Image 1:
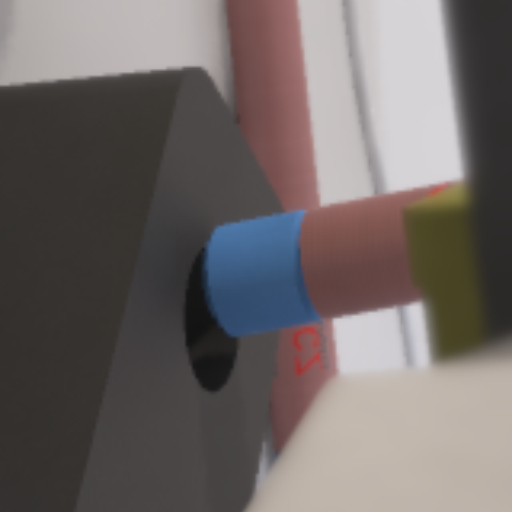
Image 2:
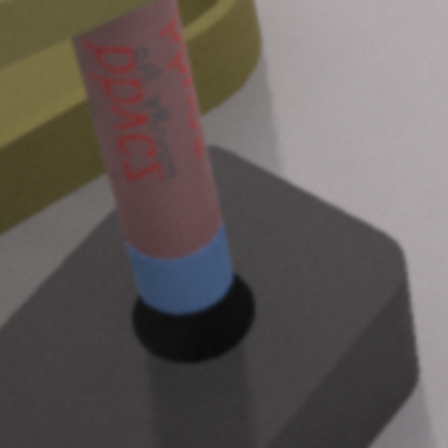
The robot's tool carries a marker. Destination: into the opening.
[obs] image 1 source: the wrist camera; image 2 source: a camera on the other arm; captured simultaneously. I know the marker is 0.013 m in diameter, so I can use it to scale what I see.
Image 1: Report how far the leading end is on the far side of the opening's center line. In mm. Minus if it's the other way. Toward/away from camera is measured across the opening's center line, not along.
-1

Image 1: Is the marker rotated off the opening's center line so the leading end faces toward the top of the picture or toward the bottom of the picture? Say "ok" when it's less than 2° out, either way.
Down

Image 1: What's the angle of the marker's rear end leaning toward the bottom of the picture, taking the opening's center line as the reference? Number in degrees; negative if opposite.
-6
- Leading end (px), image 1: [221, 282]
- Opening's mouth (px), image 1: [213, 317]
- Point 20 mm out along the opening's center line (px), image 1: [381, 303]
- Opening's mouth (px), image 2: [193, 312]
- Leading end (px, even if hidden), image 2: [186, 281]
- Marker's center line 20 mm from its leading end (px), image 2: [161, 179]
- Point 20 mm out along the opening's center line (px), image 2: [168, 223]
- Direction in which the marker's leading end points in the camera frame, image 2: [0.00, 0.62, 0.79]
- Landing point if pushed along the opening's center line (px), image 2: [187, 288]
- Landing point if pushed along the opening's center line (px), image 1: [208, 283]

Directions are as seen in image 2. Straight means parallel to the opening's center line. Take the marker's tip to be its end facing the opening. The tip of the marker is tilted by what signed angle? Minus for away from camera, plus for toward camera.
+5°
